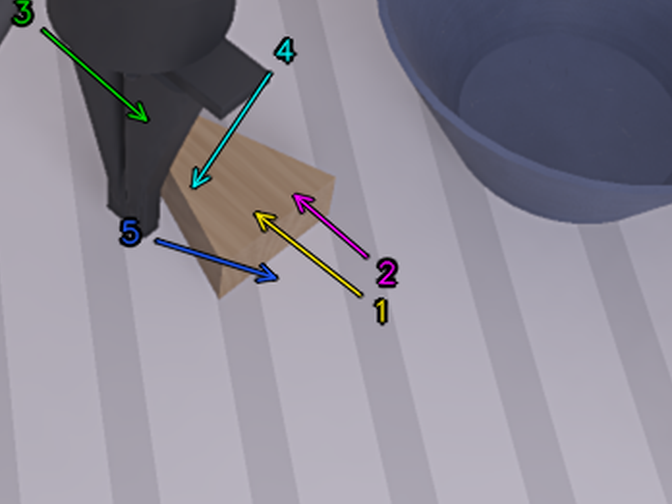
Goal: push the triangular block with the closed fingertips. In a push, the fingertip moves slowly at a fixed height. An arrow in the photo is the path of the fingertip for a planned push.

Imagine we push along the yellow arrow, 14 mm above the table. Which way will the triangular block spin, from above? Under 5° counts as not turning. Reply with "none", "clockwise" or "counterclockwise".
none
